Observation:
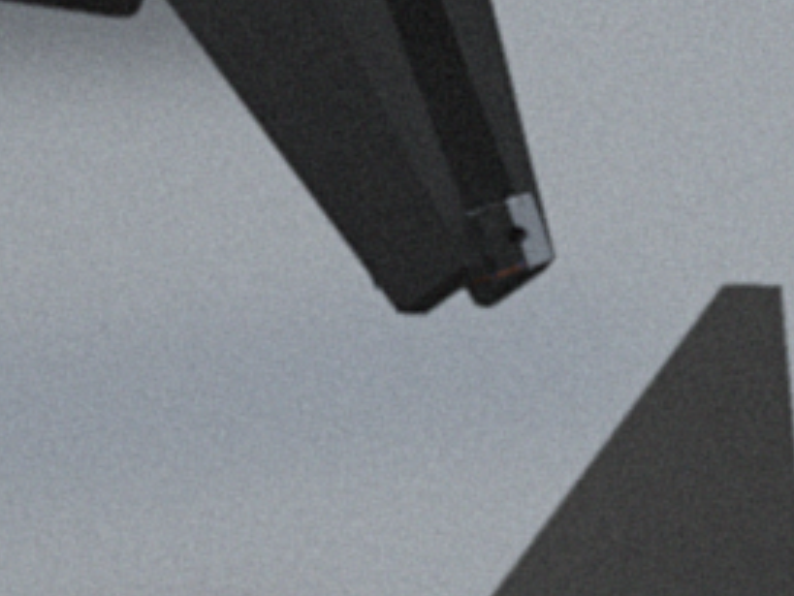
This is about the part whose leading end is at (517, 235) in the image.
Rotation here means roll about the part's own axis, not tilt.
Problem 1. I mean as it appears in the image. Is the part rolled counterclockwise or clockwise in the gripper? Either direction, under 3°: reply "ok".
Counterclockwise
